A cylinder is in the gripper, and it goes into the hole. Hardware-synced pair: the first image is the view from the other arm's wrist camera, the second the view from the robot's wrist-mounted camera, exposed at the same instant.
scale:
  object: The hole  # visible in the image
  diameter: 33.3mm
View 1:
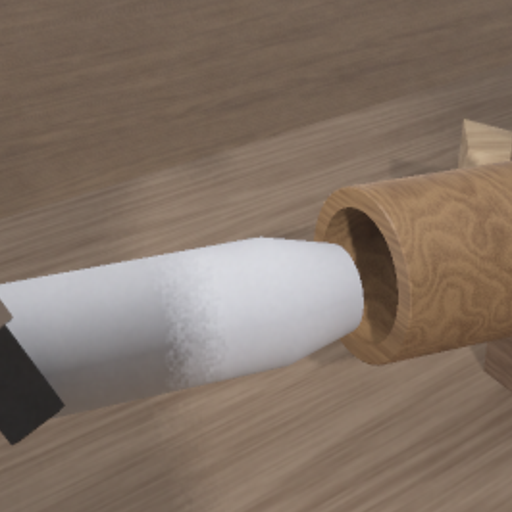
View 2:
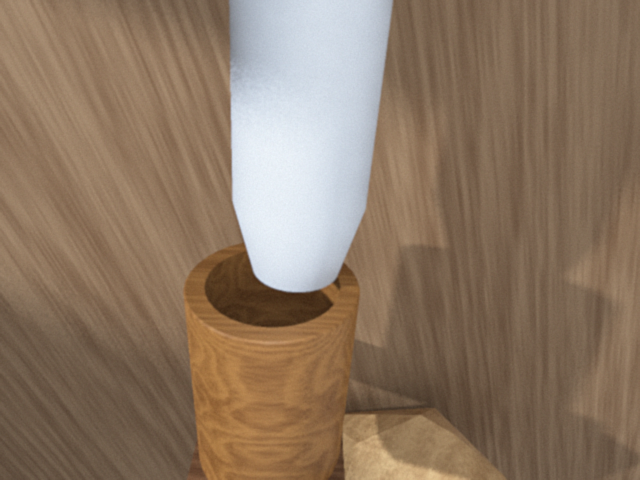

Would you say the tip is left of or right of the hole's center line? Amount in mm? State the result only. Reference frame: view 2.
Right, 5.5 mm
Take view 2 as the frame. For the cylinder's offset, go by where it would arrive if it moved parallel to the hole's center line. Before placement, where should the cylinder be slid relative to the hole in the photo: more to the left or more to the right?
It should be slid more to the left.
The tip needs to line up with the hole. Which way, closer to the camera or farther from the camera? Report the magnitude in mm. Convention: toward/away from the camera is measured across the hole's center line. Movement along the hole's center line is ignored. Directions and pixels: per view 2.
Closer, 5.1 mm
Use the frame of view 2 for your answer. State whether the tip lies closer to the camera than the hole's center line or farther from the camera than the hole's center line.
Farther
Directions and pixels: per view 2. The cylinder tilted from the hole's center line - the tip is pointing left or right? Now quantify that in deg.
Left, 1°
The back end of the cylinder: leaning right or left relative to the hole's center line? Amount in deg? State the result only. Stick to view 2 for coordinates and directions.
Right, 1°
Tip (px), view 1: x=339, y=288
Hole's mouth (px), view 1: x=358, y=276
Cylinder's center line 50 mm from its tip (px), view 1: x=147, y=326
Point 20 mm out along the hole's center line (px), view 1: x=283, y=290
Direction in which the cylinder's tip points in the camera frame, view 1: [0.93, -0.16, 0.32]
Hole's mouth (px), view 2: x=273, y=283
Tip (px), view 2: x=296, y=267
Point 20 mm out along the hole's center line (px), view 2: x=274, y=210
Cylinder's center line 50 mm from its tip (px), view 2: x=307, y=61
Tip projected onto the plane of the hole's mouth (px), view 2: x=295, y=272
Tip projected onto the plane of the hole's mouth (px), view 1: x=345, y=286
